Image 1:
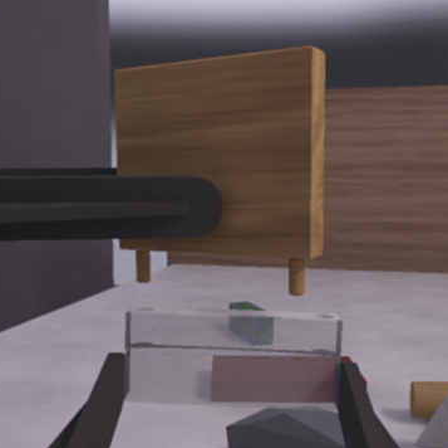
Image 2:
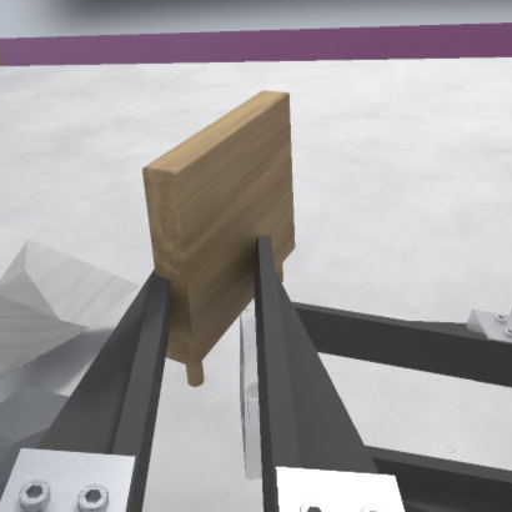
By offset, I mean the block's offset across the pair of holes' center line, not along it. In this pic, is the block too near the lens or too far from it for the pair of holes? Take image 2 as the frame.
Too near
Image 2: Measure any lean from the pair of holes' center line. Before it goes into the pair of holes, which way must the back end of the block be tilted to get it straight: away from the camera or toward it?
The back end must be tilted 2° away from the camera.
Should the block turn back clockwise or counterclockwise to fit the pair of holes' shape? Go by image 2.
counterclockwise
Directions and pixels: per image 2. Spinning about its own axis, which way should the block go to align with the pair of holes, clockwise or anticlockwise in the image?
It should go anticlockwise.
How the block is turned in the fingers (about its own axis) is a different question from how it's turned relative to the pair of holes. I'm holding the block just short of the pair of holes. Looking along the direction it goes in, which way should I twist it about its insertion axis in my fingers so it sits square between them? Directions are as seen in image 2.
Counterclockwise
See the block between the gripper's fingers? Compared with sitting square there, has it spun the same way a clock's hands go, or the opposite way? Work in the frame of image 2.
It has spun the same way as a clock's hands, by 28°.
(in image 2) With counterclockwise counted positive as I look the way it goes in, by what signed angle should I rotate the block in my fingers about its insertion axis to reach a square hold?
28°
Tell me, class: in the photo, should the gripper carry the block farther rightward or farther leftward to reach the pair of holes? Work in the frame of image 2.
It should carry it farther rightward.
